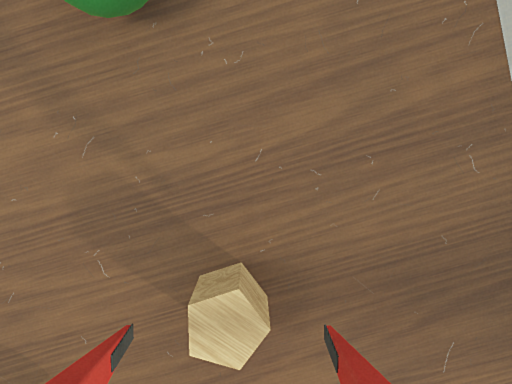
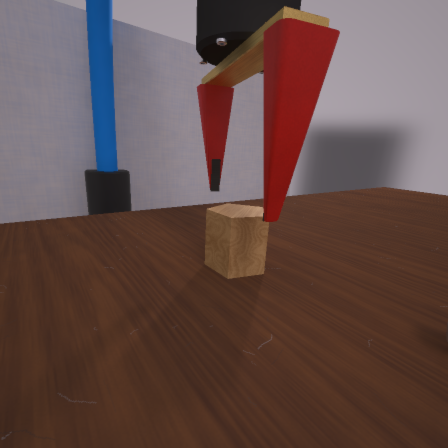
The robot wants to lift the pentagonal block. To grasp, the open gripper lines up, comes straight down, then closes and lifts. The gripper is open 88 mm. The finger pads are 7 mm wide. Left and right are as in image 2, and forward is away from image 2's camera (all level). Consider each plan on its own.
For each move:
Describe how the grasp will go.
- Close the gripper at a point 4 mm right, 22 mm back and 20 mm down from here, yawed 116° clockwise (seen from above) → It slips out as the fingers close.
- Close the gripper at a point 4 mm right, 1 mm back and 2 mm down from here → The fingers miss it, and close on air.
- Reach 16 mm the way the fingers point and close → It's held firmly, and lifts cleanly.
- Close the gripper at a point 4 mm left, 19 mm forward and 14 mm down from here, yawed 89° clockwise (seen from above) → It slips out as the fingers close.
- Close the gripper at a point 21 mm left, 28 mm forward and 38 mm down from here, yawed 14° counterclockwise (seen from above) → A finger hits the pentagonal block on the way in.
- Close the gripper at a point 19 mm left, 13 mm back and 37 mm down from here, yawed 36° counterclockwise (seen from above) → A finger catches its edge, and pushes it aside.
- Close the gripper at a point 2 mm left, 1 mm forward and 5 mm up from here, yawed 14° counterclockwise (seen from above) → The fingers miss it, and close on air.
